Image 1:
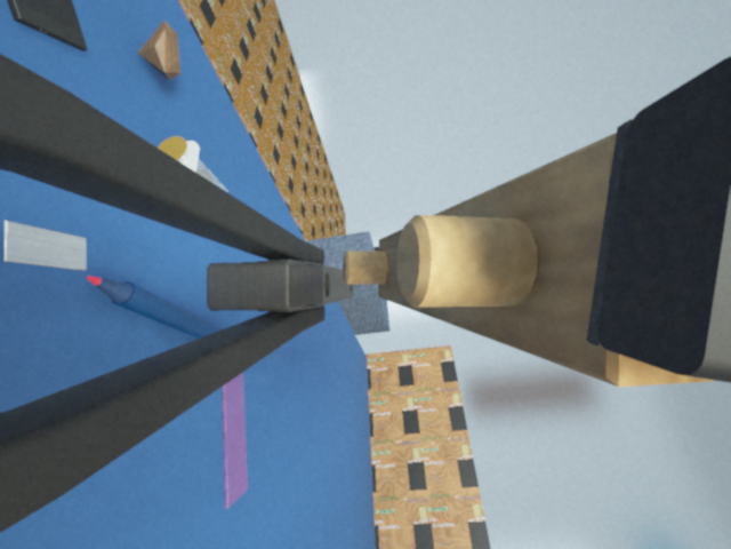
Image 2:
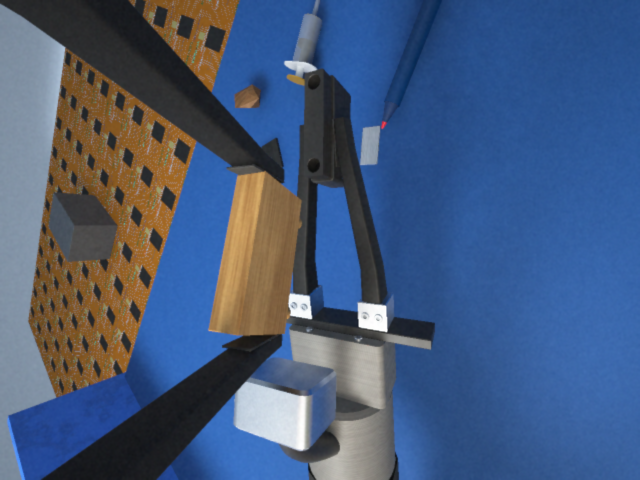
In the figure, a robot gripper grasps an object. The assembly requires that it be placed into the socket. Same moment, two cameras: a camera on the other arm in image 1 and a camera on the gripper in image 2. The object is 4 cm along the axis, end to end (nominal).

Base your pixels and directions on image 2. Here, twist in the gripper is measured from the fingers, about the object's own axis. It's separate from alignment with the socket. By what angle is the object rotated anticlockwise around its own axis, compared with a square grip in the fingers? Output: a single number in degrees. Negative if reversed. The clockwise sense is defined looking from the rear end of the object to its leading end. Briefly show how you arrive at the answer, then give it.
Across its leading end, its midline runs from [284, 319] to [297, 218]
Square in the fingers, that would run from [284, 319] to [297, 218]
So it's rolled about 0°
=> 0
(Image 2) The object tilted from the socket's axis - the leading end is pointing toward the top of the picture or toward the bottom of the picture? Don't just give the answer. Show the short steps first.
Leading end at [291, 266]
30 mm back along its center line: [253, 253]
If it were straight, that would be at [250, 274]
The difference has a component of 20.7 px toward the top of the picture
At about 2.4 px/mm, that's 20.7 / 2.4 = 8.6 mm
Its rear end leans asin(8.6 / 30) = 17° that way, so its leading end points toward the bottom of the picture
=> down
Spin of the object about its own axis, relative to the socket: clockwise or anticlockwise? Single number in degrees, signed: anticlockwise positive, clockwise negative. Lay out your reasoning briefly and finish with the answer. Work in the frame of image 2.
Across its leading end, its midline runs from [284, 319] to [297, 218]
Matched to the socket, that would run from [282, 319] to [298, 218]
So it's rolled about 2° anticlockwise
=> 2
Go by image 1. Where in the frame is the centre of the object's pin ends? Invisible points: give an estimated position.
[361, 265]
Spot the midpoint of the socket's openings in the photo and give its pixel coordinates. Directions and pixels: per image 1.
[341, 284]
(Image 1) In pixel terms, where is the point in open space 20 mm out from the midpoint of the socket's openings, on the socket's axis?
[395, 283]
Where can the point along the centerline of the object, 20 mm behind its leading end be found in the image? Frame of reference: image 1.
[490, 267]
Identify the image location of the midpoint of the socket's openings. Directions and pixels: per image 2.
[313, 123]
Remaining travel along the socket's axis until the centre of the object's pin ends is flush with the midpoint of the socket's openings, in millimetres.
17.7 mm
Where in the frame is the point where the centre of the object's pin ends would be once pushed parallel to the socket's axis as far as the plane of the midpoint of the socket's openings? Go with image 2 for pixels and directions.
[308, 263]
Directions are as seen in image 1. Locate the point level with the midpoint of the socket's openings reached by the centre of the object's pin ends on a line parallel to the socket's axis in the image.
[243, 268]
